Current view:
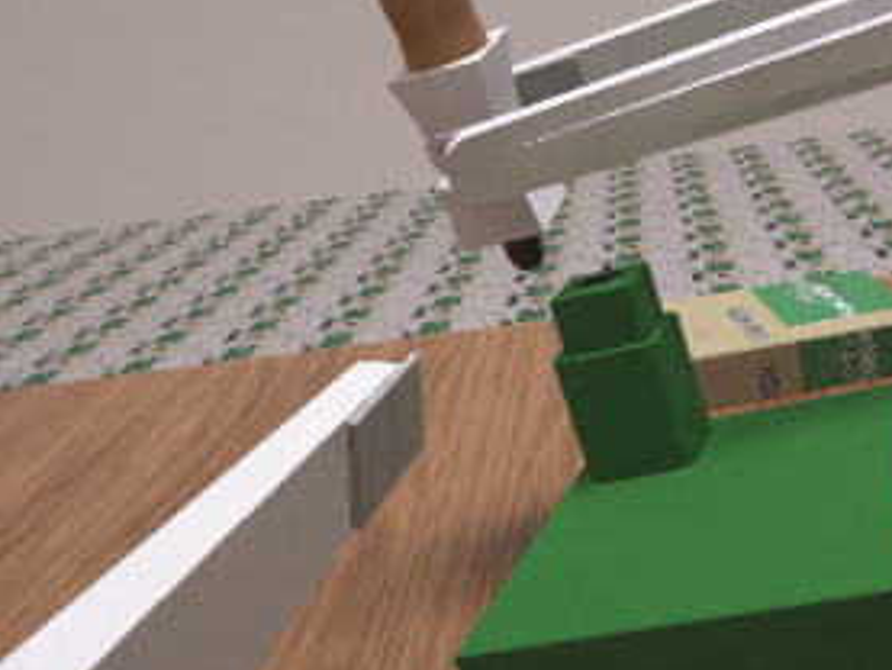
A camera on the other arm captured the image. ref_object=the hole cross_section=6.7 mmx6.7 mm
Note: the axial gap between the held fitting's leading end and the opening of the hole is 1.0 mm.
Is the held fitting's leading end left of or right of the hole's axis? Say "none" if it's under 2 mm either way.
left

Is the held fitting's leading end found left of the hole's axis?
yes

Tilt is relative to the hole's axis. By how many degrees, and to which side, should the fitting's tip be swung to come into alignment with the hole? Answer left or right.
3 degrees, left

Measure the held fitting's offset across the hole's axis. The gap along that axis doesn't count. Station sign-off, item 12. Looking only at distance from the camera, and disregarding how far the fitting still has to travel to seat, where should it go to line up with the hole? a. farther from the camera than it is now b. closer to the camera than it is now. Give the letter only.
b

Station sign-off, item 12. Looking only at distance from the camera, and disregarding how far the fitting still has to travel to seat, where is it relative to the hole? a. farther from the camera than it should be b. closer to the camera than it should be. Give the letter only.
a

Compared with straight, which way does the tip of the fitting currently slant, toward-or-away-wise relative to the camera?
Away from the camera
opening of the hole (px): (598, 279)
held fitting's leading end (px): (531, 265)
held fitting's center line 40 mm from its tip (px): (435, 21)
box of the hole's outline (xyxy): [575, 271, 622, 287]
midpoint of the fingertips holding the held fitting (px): (452, 148)
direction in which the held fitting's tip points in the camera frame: [0.28, 0.84, 0.47]
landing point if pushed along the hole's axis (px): (533, 271)
